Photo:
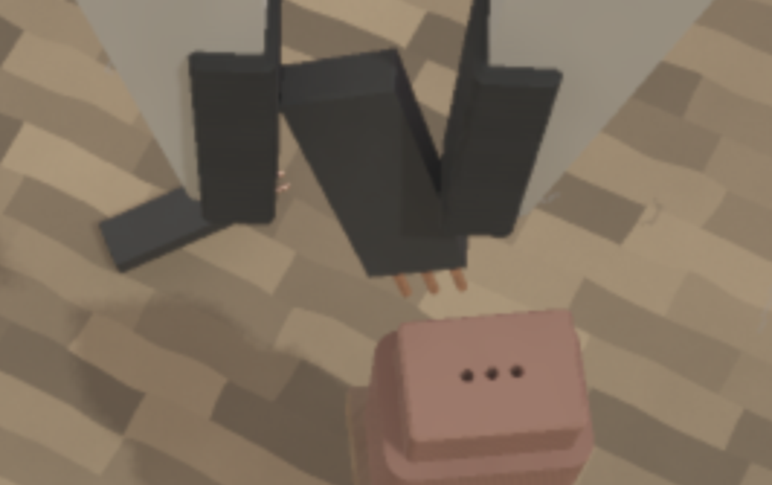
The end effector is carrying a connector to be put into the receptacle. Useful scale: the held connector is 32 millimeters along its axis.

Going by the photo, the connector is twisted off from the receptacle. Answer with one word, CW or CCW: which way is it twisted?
CW
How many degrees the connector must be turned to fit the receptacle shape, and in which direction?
8° counterclockwise
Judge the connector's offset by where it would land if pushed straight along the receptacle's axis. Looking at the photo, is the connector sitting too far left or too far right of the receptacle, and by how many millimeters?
Too far left, 7 mm
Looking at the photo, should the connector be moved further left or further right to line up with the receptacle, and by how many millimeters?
Further right, 7 mm
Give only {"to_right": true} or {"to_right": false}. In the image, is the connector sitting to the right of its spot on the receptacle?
{"to_right": false}
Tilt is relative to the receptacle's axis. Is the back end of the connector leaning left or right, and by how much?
Left, 18°
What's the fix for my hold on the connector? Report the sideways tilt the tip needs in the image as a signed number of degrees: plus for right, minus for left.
-18°
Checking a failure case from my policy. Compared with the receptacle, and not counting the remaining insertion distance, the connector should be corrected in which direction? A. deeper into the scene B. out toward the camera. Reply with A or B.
A
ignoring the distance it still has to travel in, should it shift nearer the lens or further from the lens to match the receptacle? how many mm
further from the lens, 3 mm
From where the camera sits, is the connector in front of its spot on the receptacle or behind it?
in front
